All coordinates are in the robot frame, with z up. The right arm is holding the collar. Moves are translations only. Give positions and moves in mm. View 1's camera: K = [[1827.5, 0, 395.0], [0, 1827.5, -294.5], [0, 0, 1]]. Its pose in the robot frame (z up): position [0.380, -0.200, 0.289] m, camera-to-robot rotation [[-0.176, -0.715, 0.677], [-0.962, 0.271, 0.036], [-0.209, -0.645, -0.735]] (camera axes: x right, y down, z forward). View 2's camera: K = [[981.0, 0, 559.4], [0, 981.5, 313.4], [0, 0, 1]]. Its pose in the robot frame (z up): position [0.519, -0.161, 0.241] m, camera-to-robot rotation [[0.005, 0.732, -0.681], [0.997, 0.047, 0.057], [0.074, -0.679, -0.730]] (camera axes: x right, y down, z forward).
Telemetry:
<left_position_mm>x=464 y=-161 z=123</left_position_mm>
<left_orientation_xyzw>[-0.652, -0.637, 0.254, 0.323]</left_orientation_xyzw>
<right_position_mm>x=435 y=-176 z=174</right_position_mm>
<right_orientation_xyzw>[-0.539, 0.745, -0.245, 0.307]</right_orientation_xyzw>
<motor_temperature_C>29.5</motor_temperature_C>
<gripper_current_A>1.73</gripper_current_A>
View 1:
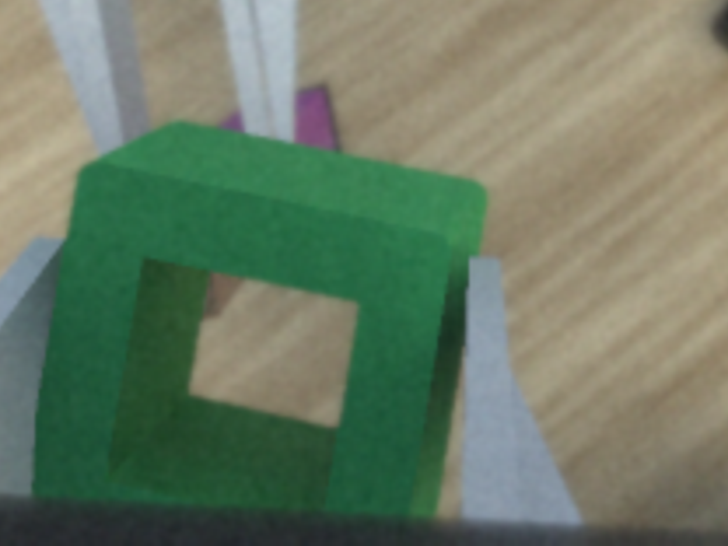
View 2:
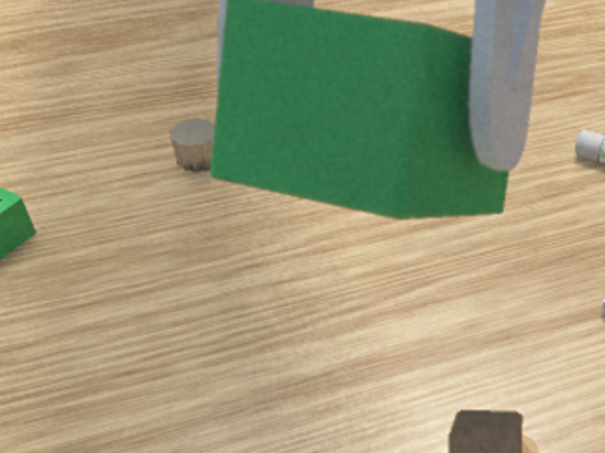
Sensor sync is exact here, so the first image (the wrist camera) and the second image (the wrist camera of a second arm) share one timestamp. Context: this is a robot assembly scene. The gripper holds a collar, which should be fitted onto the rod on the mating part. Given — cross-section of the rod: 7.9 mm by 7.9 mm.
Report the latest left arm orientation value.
[-0.652, -0.637, 0.254, 0.323]
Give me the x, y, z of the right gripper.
x=435 y=-176 z=174
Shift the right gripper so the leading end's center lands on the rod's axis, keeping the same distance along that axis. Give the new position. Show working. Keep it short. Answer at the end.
Now at x=435 y=-176 z=174
Move by x=1 y=14 z=1
x: 435 + 1 = 436
y: -176 + 14 = -162
z: 174 + 1 = 175
Final answer: x=436 y=-162 z=175
